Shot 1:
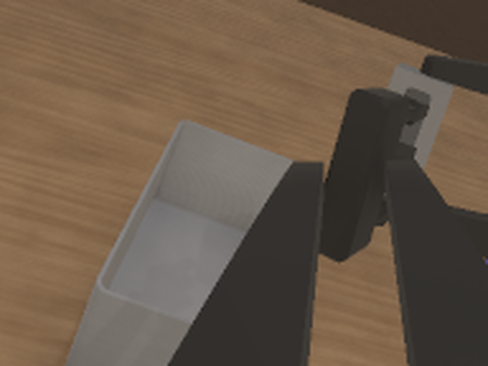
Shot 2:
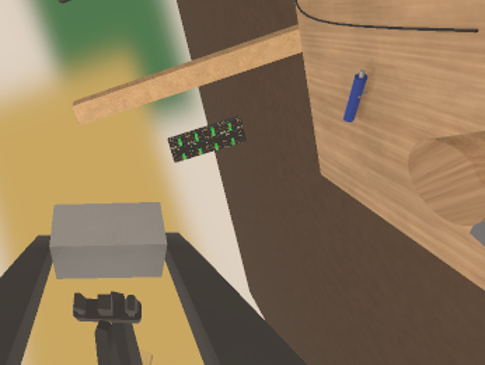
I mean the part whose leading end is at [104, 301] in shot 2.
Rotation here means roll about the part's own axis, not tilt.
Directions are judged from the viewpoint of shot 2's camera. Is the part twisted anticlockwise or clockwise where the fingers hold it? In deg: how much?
19° anticlockwise
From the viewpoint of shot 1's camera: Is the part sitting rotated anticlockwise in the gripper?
No
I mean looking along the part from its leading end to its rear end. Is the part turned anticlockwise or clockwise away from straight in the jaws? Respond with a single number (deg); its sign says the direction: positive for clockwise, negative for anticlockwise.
-19
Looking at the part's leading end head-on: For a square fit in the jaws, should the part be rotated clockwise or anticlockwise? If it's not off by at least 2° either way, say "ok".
Clockwise
